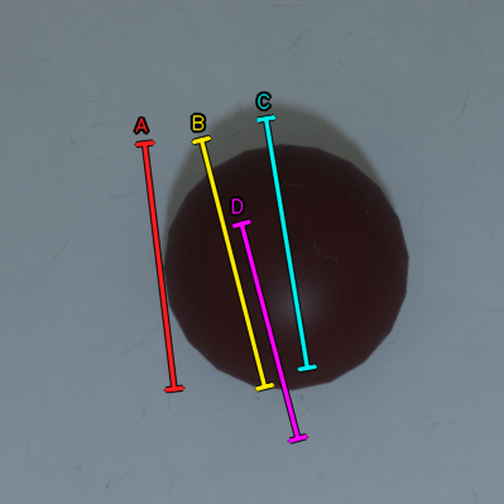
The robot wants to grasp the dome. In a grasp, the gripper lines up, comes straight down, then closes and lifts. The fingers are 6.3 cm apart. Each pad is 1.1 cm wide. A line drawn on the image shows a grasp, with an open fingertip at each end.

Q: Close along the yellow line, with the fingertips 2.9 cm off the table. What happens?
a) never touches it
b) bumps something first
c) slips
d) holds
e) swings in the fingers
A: c
